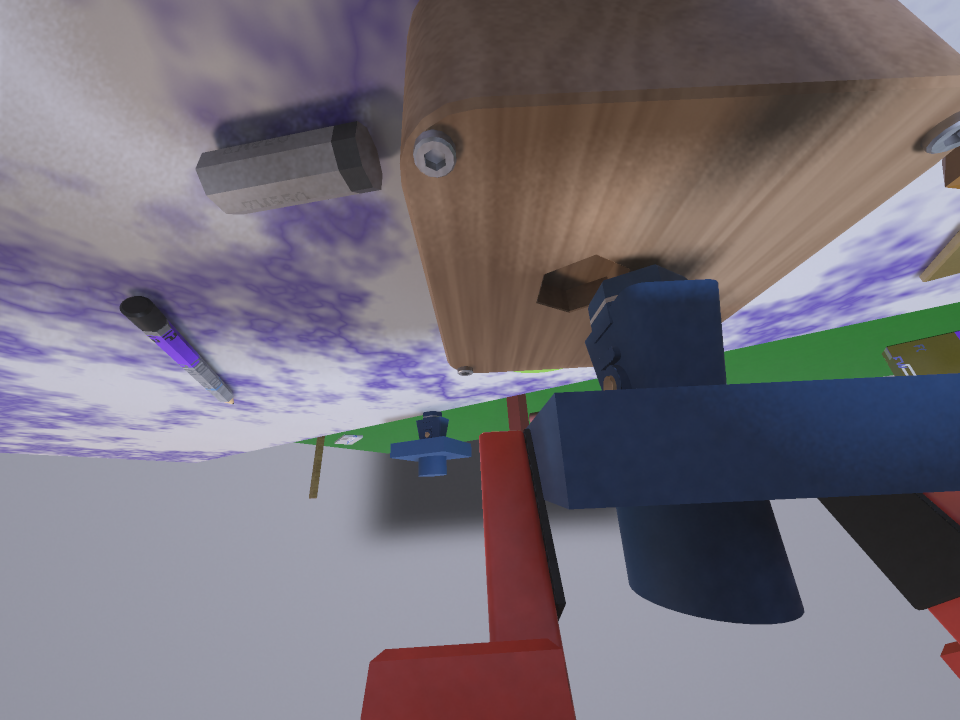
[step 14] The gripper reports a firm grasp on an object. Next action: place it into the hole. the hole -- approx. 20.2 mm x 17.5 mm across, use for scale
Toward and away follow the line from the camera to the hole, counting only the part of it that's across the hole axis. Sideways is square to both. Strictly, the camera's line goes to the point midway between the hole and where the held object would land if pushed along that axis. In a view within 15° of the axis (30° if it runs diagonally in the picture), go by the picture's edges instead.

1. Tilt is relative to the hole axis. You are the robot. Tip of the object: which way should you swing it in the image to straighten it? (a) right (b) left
b
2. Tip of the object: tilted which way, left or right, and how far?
2° to the right
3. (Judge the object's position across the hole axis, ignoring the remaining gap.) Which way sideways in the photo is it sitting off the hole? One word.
right
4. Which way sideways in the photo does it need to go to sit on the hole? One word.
left
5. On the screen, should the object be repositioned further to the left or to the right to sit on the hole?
It should be repositioned further to the left.
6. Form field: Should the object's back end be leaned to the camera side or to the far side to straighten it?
The back end should be leaned 3° to the camera side.
